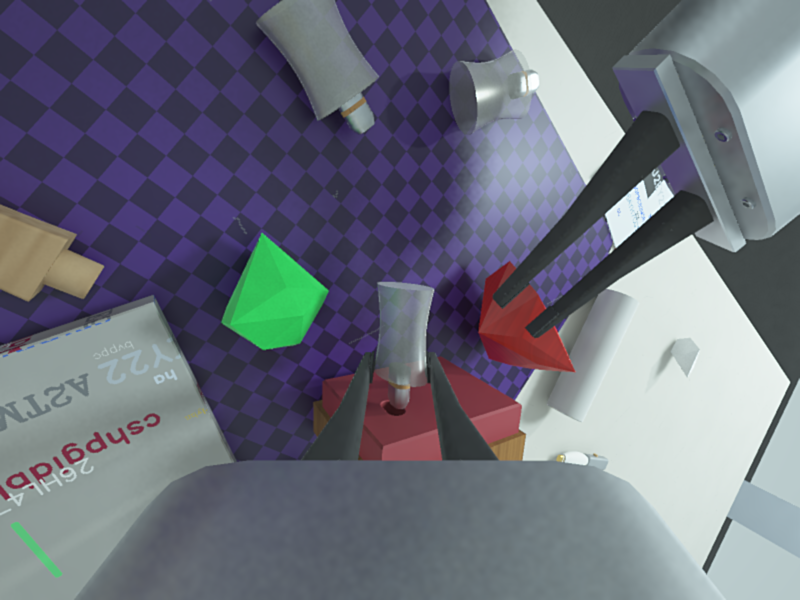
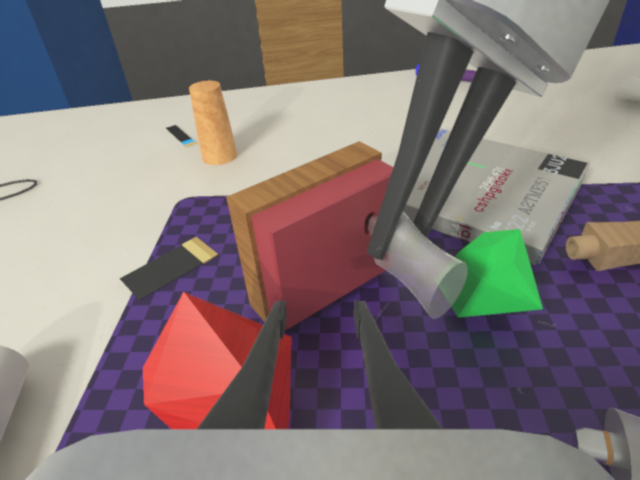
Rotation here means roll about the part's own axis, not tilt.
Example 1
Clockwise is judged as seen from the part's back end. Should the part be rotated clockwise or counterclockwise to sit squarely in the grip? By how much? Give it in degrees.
clockwise, 28°

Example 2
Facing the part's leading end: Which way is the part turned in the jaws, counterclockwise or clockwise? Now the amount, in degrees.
clockwise, 28°

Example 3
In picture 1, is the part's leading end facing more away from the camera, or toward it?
away
